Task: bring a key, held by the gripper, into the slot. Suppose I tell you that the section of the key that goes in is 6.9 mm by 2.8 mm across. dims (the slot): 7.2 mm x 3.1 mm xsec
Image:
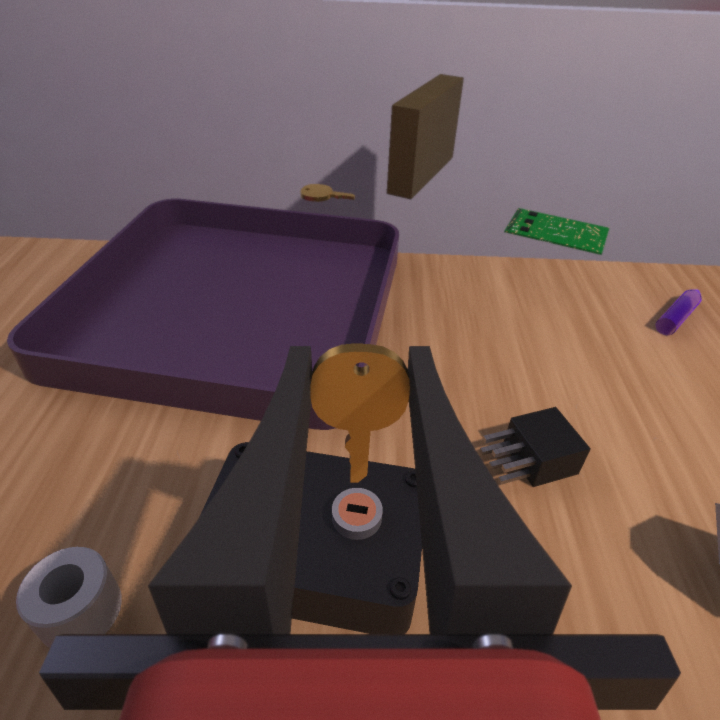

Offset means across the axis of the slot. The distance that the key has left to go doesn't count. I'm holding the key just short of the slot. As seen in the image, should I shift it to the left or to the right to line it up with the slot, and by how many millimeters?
To the right, 1.2 mm
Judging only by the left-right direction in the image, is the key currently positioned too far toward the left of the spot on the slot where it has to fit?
Yes
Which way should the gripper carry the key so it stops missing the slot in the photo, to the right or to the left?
It should carry it to the right.
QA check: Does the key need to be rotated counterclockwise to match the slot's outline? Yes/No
No
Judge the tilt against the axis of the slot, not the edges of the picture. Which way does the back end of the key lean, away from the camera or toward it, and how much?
Away from the camera, 8 degrees.
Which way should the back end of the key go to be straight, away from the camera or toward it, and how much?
Toward the camera, 8 degrees.
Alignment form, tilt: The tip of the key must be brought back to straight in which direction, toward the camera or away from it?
The tip must be brought back 8° away from the camera.
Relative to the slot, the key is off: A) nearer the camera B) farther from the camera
A
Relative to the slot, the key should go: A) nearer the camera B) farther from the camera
B
